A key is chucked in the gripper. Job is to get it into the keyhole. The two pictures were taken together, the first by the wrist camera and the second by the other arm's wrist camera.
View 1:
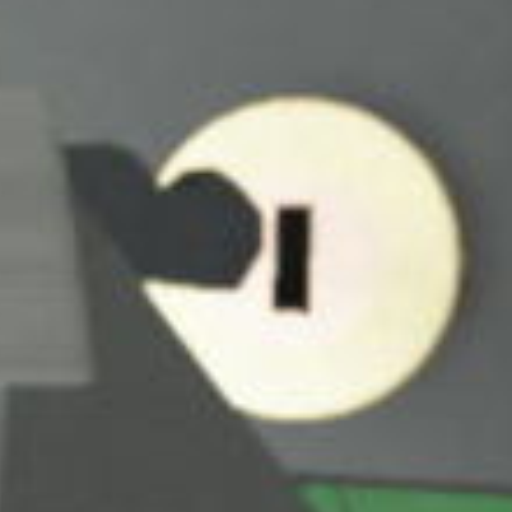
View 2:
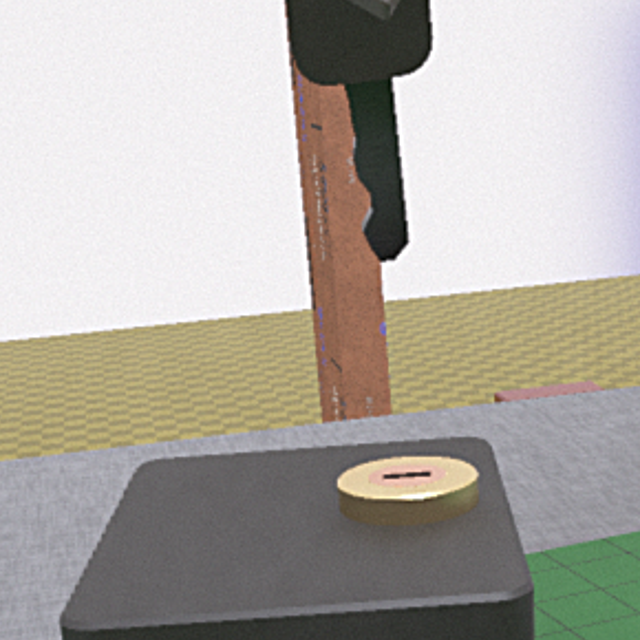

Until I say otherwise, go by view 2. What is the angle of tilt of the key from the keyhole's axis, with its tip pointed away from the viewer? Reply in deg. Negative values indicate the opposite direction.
20

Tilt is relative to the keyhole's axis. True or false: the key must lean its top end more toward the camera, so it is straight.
False

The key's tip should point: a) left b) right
a

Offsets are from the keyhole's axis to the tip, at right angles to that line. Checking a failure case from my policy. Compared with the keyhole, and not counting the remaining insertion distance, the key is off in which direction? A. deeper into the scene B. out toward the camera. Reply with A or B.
A

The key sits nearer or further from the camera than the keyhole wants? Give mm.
Further, 3 mm.

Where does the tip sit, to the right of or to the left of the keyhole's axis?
Left

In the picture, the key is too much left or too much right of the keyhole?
Too much left
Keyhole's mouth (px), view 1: (292, 258)
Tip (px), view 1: (247, 233)
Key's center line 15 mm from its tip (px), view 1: (122, 211)
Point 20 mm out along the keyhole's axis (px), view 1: (250, 252)
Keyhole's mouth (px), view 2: (407, 475)
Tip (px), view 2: (387, 258)
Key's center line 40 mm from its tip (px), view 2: (359, 18)
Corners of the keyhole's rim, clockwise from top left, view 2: (382, 474), (431, 471), (432, 476), (382, 479)
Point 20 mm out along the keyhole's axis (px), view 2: (399, 364)
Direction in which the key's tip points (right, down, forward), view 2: [0.10, 0.71, 0.70]
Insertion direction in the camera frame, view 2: [0.07, 0.91, 0.41]
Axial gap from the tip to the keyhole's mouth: 38 mm
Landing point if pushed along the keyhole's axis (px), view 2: (402, 471)
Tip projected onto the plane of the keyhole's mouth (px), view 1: (326, 248)

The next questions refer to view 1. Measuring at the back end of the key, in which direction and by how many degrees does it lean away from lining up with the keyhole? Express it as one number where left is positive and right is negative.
+20°

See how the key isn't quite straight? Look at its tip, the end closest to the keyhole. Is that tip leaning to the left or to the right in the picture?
Right
